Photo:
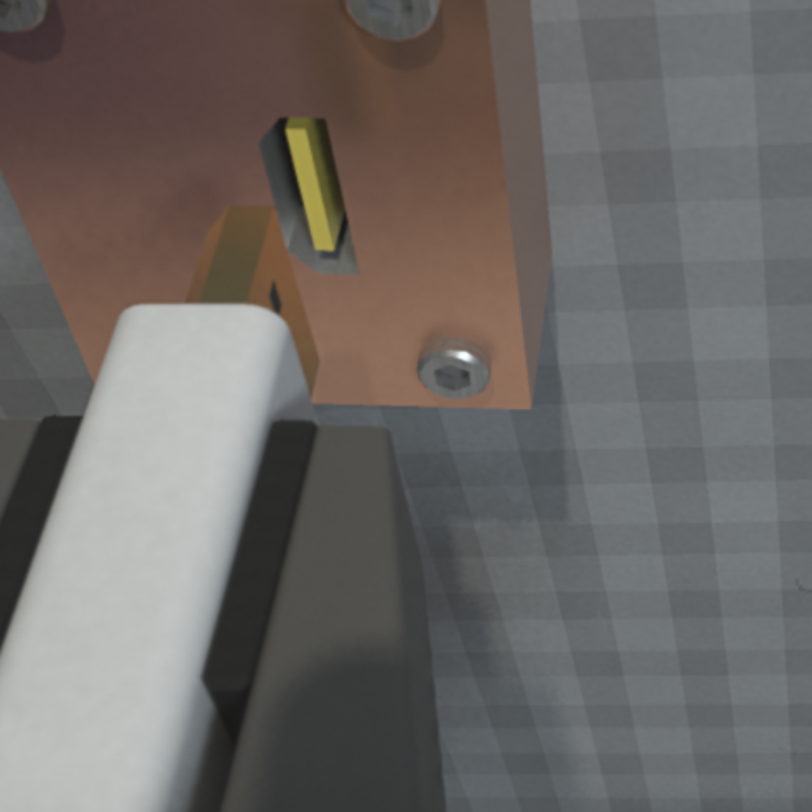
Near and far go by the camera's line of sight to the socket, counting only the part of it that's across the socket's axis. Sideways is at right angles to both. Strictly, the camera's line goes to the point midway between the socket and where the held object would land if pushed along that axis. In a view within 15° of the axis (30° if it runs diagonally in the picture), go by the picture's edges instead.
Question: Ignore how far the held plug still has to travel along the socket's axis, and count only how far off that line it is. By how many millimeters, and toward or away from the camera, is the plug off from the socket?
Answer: 2.8 mm toward the camera.
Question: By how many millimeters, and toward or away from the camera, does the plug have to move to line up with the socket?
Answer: 2.8 mm away from the camera.
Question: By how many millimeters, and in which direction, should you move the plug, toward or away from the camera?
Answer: 2.8 mm away from the camera
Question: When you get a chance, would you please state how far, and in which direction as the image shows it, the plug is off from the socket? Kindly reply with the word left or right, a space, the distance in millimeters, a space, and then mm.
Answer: left 1.2 mm
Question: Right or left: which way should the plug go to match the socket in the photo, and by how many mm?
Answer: Right, 1.2 mm
